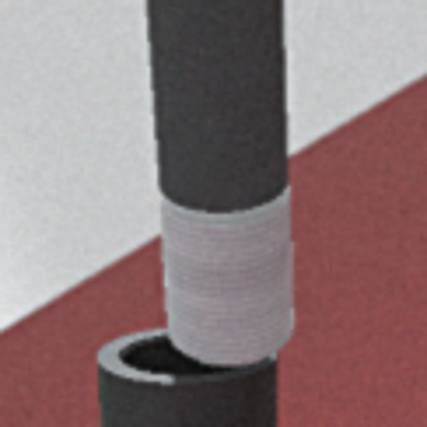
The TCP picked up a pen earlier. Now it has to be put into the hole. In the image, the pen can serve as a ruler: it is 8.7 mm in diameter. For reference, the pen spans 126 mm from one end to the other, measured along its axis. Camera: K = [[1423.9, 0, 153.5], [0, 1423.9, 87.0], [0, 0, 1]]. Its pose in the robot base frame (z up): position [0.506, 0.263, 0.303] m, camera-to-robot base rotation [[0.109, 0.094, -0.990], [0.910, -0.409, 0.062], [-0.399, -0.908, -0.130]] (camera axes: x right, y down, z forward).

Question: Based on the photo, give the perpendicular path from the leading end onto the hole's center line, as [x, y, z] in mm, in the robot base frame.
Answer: [-1.1, -2.8, 1.1]

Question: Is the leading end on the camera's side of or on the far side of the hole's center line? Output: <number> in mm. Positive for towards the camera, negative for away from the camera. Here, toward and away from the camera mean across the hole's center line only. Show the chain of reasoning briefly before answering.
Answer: Leading end at [231, 338], hole at [187, 353]
Gap along the axis ≈ 1.2 mm
Pushed straight in, it lands at [231, 355]
Its miss has a component of 2.8 px towards the camera
Scale that way ≈ 4.42 px/mm
Offset = 2.8 / 4.42 = 0.6 mm
=> 0.6

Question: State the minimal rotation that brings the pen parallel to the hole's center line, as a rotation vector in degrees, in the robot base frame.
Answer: [-4, -16, 7]

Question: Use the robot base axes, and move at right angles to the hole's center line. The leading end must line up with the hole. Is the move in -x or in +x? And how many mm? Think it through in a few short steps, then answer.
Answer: Move right ≈ -3.1 mm, along [0.14, 0.92, -0.37]
Move away from the camera ≈ 0.6 mm, along [-0.99, 0.14, -0.03]
x: -3.1 × 0.14 + 0.6 × -0.99 = -1.0 mm
=> -x, 1.0 mm

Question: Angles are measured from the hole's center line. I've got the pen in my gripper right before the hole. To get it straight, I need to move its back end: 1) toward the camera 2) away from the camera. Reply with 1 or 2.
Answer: 2

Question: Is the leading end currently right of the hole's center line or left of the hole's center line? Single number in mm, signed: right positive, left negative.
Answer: 3.1

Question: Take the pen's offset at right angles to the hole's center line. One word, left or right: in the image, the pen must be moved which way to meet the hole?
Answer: left

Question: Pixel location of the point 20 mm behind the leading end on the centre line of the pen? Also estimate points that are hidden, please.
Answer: [218, 78]

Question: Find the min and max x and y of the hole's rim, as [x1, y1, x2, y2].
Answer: [122, 334, 251, 374]

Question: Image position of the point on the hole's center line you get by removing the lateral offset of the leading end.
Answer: [186, 336]

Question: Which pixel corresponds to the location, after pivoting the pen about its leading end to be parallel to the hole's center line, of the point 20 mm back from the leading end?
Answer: [224, 52]

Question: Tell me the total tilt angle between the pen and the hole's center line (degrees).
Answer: 18°
